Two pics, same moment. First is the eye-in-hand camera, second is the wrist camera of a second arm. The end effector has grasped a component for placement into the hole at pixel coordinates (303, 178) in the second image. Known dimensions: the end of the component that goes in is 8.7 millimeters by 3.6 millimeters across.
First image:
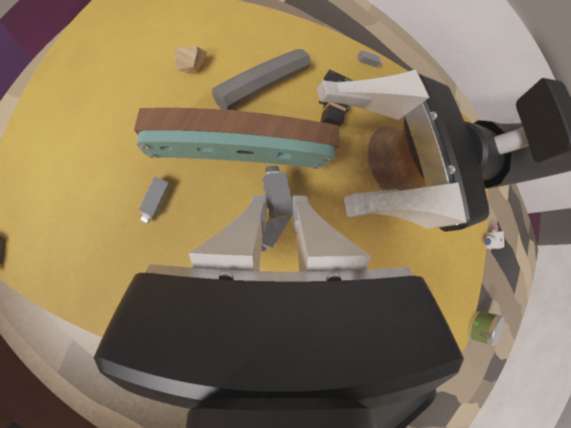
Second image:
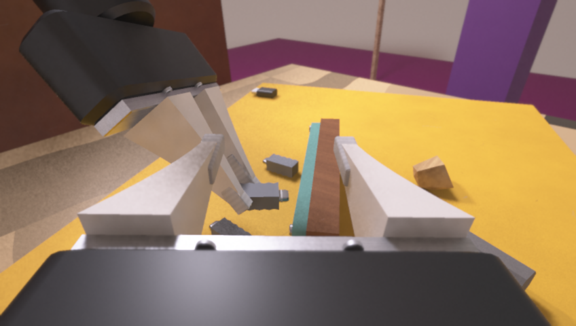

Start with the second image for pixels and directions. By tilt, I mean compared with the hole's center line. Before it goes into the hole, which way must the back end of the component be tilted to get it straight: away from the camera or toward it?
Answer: The back end must be tilted 11° away from the camera.

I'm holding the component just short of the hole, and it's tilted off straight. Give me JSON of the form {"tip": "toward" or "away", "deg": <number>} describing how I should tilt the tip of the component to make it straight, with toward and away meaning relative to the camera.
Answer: {"tip": "toward", "deg": 11}

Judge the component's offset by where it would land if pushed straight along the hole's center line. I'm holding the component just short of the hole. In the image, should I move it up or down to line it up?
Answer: up

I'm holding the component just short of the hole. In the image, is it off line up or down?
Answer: down

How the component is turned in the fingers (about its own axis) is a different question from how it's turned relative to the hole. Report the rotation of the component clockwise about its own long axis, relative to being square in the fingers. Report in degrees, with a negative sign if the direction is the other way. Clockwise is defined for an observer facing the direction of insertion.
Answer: 19

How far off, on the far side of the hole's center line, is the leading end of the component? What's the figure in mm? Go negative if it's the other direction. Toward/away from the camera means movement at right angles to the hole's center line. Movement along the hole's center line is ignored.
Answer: -12.2
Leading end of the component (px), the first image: (271, 166)
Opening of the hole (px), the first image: (245, 152)
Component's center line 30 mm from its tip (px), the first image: (281, 216)
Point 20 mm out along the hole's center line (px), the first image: (243, 185)
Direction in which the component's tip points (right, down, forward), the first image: [-0.20, -0.98, 0.09]
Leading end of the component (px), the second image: (288, 195)
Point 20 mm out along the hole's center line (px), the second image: (271, 176)
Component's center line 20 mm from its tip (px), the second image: (253, 196)
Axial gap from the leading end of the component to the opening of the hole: 7.2 mm
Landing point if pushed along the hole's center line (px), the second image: (300, 196)
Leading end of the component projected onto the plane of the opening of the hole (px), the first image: (272, 155)

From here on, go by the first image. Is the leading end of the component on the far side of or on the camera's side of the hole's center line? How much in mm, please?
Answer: Far side, 3.6 mm

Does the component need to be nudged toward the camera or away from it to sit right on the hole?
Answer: Toward it
